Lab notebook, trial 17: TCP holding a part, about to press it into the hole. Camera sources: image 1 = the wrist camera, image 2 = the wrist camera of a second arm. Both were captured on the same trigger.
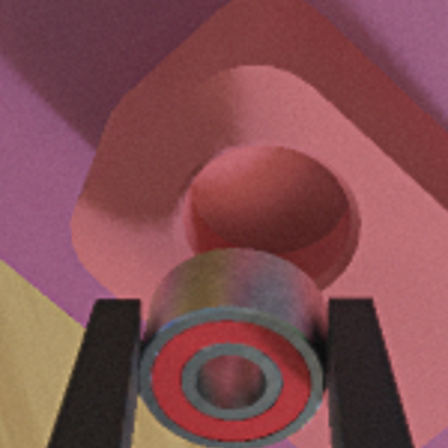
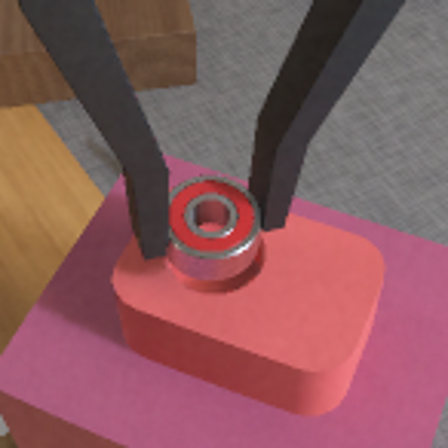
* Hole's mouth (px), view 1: (266, 225)
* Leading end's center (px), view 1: (238, 319)
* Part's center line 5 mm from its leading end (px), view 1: (234, 355)
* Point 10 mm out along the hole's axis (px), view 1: (260, 279)
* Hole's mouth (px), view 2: (214, 251)
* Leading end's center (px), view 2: (210, 238)
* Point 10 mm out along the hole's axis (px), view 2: (213, 223)
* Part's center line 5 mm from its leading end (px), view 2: (210, 225)
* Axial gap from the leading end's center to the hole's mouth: 1.11 cm
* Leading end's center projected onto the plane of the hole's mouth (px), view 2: (211, 270)
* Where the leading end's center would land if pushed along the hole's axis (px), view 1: (246, 257)
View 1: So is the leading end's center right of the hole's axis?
No
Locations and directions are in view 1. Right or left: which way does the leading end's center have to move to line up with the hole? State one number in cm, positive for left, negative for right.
-0.18
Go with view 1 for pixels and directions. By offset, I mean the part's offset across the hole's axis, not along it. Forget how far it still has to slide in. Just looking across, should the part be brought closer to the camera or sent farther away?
closer
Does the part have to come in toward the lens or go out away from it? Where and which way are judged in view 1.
in
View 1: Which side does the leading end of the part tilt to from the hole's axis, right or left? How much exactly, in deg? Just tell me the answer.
Left, 1 degree
